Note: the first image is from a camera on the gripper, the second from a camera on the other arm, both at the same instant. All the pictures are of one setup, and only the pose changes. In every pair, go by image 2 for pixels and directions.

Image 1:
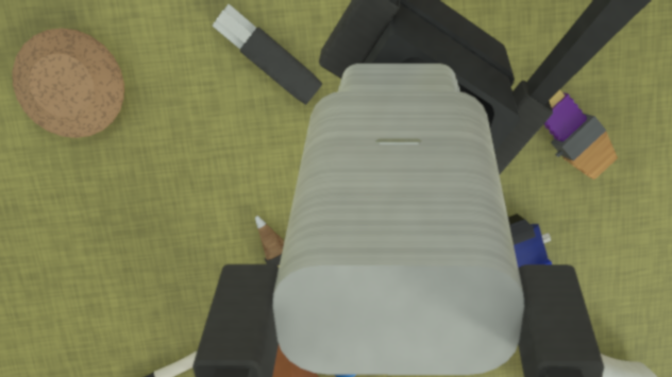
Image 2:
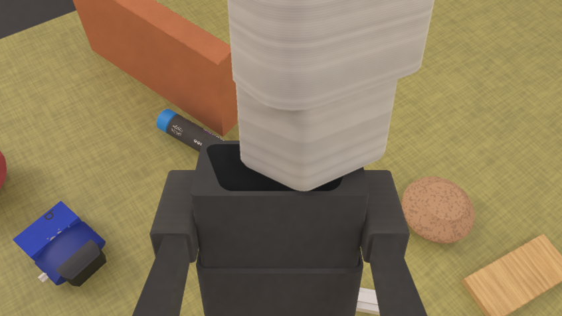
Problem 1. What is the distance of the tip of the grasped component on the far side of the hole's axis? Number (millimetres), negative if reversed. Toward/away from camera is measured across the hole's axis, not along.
1.6

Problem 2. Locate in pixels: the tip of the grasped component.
(322, 156)

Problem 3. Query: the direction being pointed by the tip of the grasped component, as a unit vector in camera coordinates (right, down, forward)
[0.00, 0.78, 0.62]

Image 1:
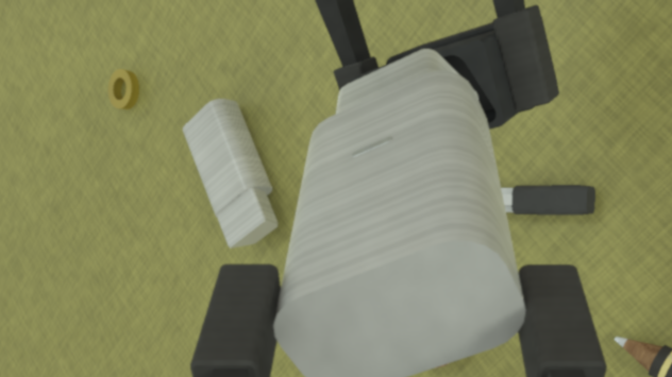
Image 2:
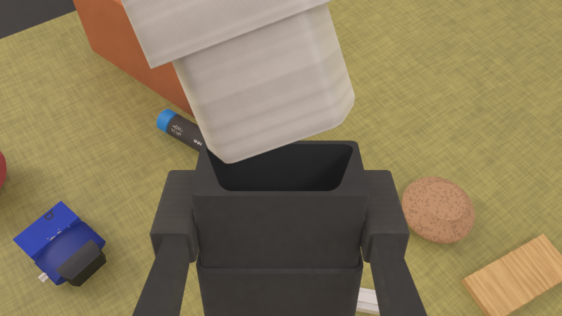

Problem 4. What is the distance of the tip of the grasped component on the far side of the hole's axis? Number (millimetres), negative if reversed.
-4.0

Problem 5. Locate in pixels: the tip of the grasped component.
(282, 135)

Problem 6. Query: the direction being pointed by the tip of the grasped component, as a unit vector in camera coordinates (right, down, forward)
[0.34, 0.89, 0.30]

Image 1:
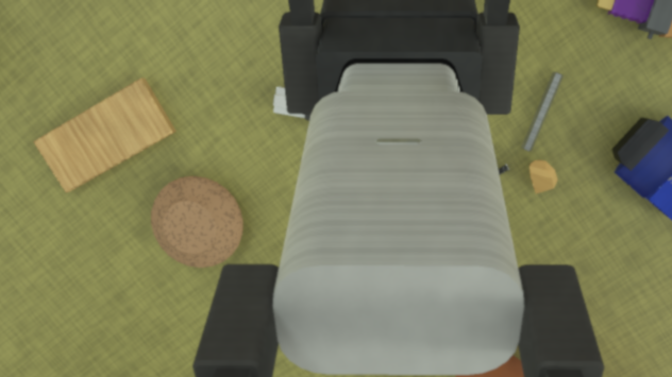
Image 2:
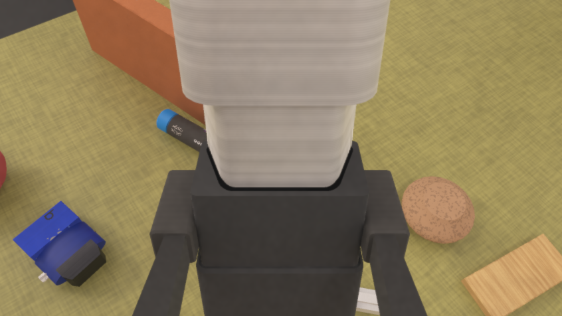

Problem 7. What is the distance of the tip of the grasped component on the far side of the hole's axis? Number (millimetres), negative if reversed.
0.4

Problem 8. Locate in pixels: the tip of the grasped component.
(279, 164)

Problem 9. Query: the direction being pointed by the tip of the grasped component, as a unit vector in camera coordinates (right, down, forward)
[0.00, 0.78, 0.62]
